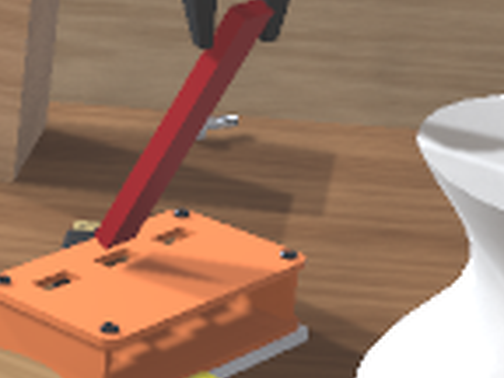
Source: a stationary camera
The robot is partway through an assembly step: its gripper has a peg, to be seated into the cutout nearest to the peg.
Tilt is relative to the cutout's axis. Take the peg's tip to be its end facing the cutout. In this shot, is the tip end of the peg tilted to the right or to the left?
It's tilted to the left.
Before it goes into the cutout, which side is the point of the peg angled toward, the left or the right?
It's angled toward the left.
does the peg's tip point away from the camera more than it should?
yes
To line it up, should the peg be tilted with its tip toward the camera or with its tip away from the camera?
Tilt it 18° with its tip toward the camera.
